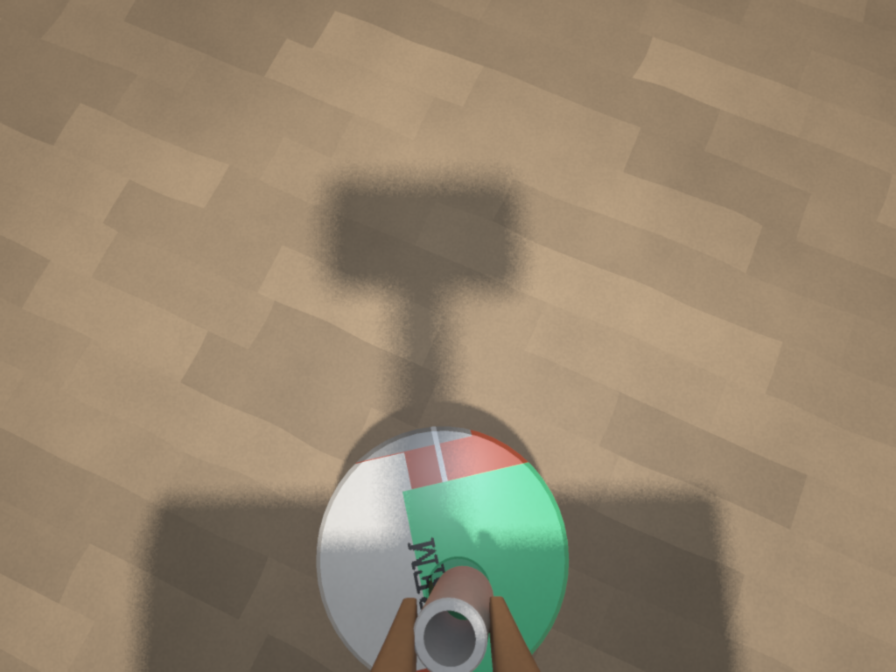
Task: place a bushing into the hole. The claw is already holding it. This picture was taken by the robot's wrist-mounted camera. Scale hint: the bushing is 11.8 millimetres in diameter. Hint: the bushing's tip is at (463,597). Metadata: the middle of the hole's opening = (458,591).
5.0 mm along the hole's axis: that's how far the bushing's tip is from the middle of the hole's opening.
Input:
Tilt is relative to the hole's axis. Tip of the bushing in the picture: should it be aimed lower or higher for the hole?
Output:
lower

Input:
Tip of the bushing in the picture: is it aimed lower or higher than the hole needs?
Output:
higher

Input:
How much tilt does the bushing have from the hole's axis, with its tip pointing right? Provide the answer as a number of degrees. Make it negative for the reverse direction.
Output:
6.2

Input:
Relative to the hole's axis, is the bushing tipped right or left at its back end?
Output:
Left

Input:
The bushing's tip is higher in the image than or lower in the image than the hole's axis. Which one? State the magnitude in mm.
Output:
0.2 mm lower

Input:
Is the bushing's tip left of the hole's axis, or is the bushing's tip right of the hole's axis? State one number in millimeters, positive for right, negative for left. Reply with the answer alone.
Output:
1.0

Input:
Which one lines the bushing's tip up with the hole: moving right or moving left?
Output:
Left

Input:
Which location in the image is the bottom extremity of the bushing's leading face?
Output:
(463,629)

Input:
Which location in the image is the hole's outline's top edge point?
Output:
(458,559)

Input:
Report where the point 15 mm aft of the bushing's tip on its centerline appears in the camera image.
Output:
(455,621)

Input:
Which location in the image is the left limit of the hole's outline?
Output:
(428,591)

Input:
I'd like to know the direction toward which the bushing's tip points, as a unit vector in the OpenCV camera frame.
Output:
[0.12, 0.17, 0.98]

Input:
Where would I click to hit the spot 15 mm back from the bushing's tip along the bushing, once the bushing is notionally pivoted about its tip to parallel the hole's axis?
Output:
(464,617)
